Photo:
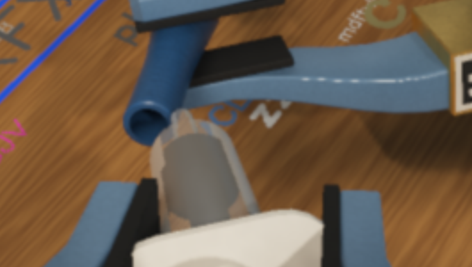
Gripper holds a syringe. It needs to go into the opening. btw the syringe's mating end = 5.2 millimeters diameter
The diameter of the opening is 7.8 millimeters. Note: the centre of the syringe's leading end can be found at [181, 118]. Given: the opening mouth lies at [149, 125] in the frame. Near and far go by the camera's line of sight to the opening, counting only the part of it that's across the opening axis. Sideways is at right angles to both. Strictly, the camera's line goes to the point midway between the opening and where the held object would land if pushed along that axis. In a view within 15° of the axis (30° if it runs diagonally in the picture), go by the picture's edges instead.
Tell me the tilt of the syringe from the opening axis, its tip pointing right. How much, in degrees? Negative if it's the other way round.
-9

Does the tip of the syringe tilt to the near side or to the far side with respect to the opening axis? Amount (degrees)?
Far side, 17 degrees

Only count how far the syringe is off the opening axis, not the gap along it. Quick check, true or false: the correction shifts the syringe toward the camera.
False

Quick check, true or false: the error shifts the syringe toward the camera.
True
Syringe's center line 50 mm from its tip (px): [212, 228]
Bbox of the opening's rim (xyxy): [129, 108, 168, 142]
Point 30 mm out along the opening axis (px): [117, 219]
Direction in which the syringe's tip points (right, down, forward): [-0.24, -0.38, 0.89]
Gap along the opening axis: 1.8 mm
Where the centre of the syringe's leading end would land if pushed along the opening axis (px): [183, 114]
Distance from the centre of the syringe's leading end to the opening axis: 7.4 mm
